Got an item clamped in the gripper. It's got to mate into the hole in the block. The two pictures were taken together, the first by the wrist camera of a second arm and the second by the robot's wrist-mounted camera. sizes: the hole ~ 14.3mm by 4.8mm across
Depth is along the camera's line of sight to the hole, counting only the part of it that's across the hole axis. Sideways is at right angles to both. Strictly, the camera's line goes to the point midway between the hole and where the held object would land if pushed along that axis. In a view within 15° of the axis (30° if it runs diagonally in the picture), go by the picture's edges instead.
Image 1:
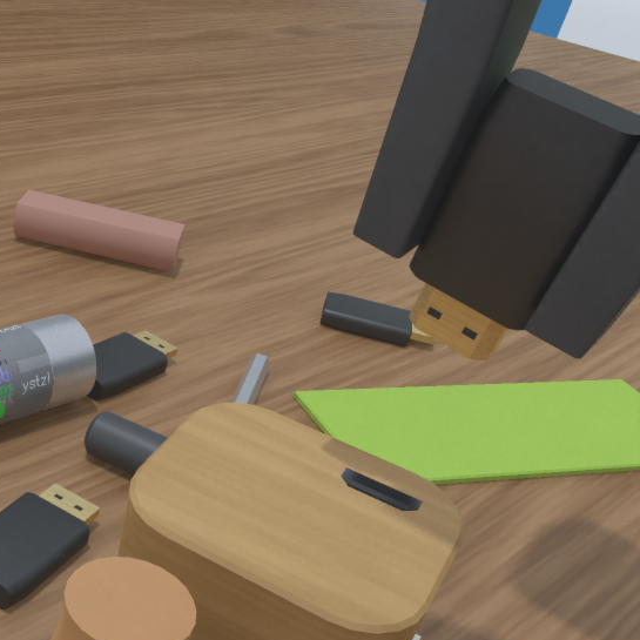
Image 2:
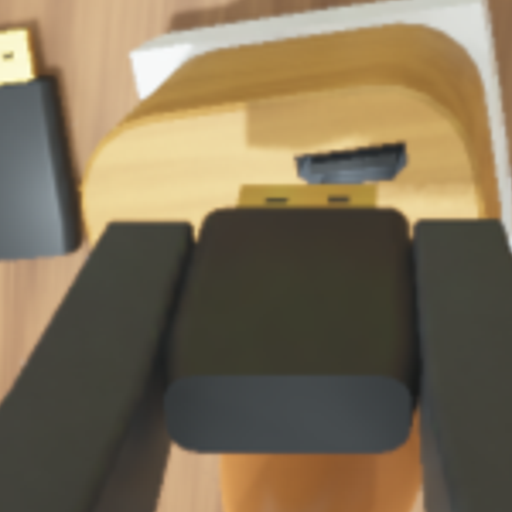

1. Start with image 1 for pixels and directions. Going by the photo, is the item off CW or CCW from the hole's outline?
It's off 9° CW.
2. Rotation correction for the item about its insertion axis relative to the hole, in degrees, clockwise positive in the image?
-9
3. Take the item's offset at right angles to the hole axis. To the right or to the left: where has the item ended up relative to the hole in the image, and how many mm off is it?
To the right, 0.7 mm
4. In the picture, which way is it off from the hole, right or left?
right
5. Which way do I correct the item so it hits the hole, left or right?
left
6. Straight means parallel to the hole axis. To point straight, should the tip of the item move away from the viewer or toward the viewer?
toward
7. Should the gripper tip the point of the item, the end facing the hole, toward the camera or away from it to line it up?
Toward the camera
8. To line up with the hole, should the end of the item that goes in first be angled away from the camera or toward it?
toward
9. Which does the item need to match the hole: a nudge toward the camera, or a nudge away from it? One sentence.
It needs a nudge toward the camera.
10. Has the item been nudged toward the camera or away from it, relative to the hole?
Away from it
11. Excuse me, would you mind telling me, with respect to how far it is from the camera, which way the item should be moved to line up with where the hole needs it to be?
Nearer the camera
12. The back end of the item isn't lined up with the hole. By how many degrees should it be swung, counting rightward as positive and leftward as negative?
-5°
